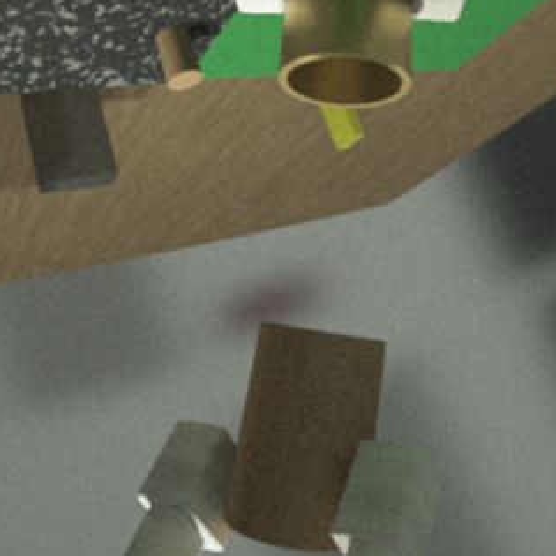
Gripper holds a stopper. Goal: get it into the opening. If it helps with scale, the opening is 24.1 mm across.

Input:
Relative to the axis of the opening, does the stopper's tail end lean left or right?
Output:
Left
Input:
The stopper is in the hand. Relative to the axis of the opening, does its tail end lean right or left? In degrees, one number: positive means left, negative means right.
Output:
7
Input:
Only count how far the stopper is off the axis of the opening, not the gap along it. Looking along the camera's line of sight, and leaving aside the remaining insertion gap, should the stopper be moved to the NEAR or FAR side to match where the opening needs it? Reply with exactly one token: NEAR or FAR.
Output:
FAR
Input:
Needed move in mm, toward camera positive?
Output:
-5.1 mm
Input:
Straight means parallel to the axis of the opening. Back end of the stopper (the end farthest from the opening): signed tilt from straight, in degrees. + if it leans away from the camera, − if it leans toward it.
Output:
3°
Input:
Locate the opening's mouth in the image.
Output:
(344, 82)
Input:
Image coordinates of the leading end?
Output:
(323, 332)
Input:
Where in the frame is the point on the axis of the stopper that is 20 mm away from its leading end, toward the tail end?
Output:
(306, 439)
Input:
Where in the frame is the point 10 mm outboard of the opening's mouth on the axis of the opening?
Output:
(342, 128)
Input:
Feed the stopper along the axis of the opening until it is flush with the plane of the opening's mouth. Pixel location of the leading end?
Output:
(334, 72)
